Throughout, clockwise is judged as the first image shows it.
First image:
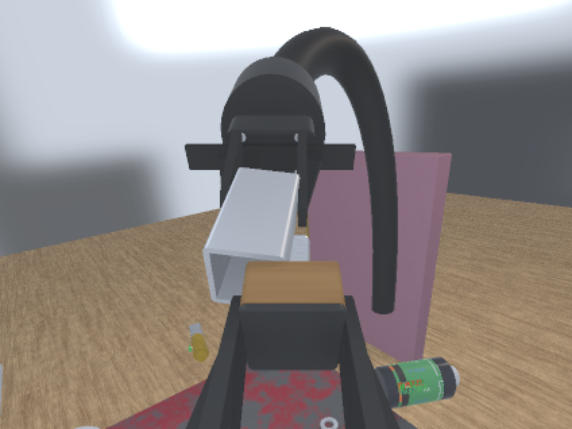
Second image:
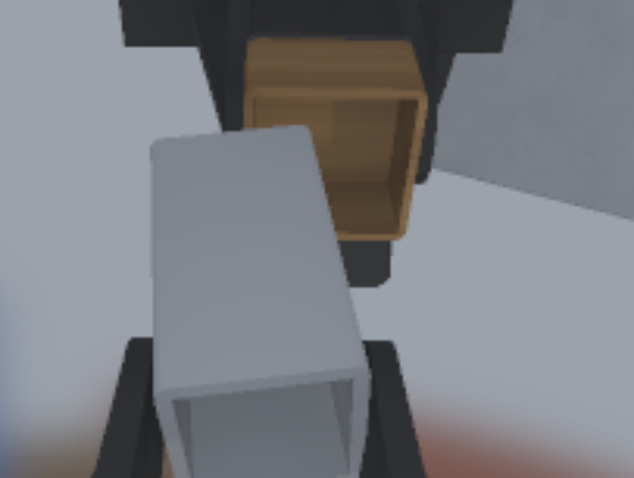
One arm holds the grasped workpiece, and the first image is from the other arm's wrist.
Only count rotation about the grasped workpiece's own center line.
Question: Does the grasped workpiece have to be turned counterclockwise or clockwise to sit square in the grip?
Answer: counterclockwise

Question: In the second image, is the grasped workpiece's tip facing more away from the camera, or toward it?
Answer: away
